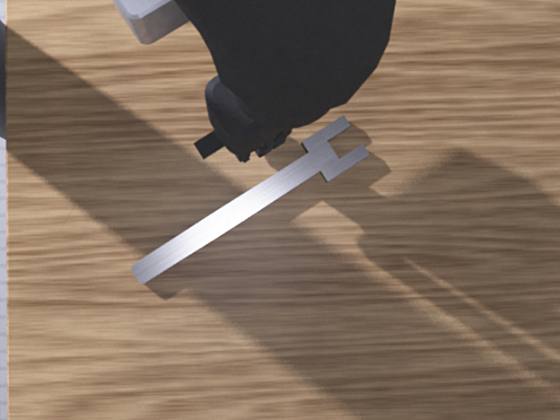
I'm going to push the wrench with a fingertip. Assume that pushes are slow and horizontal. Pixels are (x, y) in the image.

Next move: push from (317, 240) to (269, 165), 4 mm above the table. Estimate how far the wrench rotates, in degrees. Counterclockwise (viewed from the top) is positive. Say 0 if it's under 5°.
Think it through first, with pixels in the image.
In the image, it goes mostly up.
The center of mass is at (256, 199).
The push's line passes right of the center of mass.
Pushing up, right of the center of mass, turns it counterclockwise.
Answer: 17
